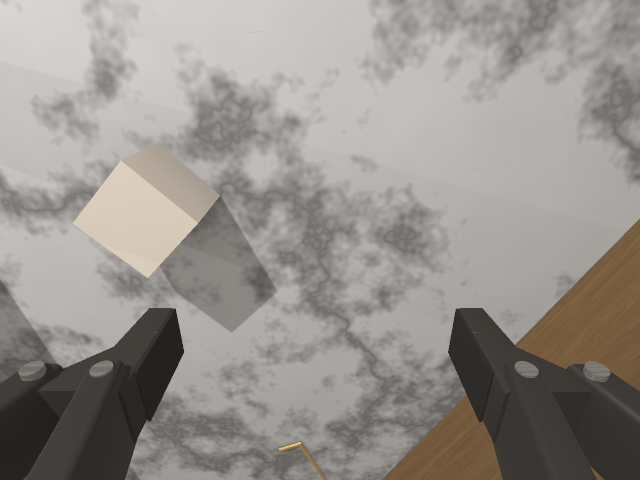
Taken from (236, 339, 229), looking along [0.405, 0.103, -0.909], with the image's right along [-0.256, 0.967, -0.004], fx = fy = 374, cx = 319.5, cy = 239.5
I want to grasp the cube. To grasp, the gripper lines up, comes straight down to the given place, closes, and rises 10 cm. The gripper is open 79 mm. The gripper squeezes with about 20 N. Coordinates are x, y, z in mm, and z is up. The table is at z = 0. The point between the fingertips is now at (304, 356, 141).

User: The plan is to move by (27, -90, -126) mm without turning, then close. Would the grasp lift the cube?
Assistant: Yes

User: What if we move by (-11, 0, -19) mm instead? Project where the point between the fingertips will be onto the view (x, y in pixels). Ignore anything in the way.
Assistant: (325, 267)

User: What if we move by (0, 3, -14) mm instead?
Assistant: (325, 304)

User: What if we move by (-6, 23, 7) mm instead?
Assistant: (400, 348)

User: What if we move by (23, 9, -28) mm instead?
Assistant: (324, 336)

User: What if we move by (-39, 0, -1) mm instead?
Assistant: (355, 206)

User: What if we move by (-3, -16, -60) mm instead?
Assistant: (282, 227)
